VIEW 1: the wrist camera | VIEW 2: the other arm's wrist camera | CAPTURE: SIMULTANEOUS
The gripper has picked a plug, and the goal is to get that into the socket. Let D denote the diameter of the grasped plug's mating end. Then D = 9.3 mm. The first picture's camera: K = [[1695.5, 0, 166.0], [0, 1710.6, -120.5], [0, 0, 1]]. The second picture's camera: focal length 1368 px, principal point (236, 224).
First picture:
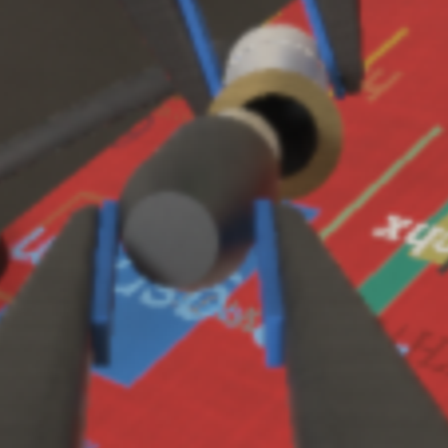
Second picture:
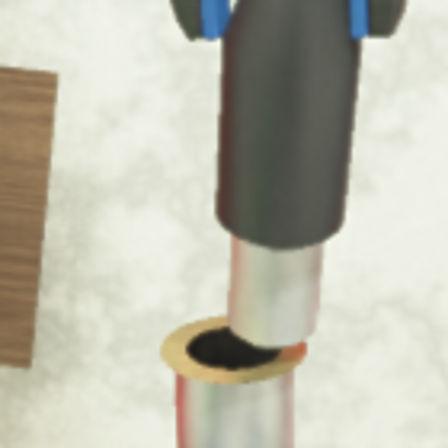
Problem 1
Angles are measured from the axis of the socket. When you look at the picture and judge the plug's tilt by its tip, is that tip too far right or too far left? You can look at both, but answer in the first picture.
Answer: The tip is too far right.
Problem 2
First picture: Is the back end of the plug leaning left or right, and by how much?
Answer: Left, 7°
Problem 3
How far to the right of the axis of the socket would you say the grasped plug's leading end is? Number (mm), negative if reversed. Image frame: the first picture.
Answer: -3.7
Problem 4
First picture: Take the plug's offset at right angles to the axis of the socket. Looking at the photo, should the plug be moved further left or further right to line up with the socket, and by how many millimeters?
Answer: Further right, 3.7 mm
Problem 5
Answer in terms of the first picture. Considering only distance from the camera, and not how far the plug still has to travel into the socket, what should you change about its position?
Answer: Move it closer to the camera
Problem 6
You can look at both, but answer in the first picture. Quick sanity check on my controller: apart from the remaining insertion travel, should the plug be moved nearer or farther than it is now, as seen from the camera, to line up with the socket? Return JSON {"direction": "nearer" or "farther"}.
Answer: {"direction": "nearer"}
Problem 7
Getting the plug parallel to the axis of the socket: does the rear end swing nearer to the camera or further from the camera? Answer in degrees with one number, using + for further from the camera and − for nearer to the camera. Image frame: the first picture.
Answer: 7
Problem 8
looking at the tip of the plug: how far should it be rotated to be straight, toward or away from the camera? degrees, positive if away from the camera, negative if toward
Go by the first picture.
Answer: -7°
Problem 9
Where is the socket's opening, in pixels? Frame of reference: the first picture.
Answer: (273, 136)
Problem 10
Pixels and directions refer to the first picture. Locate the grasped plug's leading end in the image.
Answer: (238, 150)
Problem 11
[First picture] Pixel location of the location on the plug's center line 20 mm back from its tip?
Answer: (207, 191)
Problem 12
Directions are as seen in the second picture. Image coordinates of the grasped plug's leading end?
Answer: (271, 329)
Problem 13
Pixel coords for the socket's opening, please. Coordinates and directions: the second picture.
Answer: (233, 348)
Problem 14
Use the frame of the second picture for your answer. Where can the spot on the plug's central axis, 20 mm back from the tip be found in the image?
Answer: (283, 159)
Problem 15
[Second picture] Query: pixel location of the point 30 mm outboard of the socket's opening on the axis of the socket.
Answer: (228, 66)
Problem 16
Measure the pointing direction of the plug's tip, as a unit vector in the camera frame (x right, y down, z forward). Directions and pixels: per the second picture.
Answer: [-0.04, 0.85, 0.53]
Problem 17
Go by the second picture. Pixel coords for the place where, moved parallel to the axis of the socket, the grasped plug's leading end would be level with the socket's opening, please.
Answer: (271, 348)
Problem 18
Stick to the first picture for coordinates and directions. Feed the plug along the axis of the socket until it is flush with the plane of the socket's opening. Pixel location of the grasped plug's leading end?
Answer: (238, 143)
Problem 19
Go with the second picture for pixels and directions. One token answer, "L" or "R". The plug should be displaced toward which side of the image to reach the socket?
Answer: L
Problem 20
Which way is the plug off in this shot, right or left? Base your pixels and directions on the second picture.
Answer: It's off to the right.
